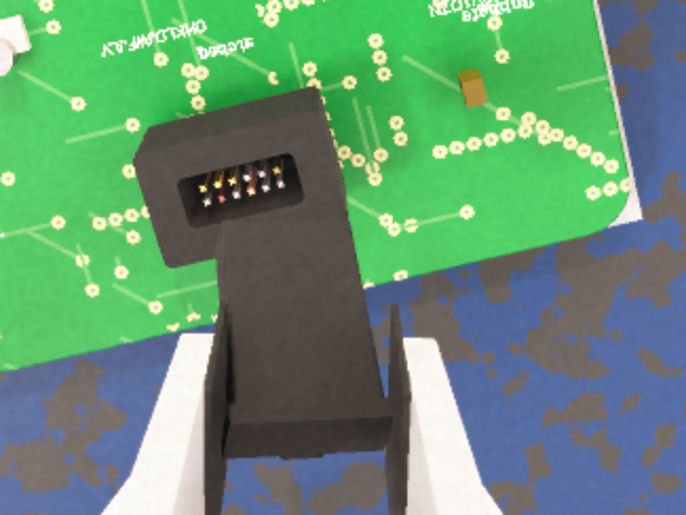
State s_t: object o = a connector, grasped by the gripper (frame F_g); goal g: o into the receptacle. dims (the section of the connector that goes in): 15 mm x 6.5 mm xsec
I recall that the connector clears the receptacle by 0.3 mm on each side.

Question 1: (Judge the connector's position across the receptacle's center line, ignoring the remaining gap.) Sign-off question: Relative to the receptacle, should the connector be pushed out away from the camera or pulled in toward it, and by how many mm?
Out away from the camera, 1.4 mm
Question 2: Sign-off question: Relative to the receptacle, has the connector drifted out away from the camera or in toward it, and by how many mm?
In toward the camera, 1.4 mm
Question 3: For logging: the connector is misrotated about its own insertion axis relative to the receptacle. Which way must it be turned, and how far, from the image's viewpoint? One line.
counterclockwise 22 degrees
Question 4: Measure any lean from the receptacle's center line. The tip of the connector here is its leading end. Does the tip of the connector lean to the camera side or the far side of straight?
It leans to the camera side, by 28°.
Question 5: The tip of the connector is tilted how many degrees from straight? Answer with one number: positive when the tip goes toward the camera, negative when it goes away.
+28°
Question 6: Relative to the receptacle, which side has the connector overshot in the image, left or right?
Right
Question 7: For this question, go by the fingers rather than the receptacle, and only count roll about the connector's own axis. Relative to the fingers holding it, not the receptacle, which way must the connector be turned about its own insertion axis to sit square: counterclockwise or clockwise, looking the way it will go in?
Counterclockwise
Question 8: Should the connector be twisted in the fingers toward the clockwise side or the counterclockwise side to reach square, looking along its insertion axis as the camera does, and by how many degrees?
the counterclockwise side, 9 degrees
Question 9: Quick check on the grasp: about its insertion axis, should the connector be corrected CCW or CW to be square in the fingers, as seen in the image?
CCW
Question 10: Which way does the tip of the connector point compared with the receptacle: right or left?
Left
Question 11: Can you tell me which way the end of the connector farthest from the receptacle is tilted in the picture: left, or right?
Right
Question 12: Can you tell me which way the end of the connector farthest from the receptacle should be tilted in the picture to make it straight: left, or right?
Left
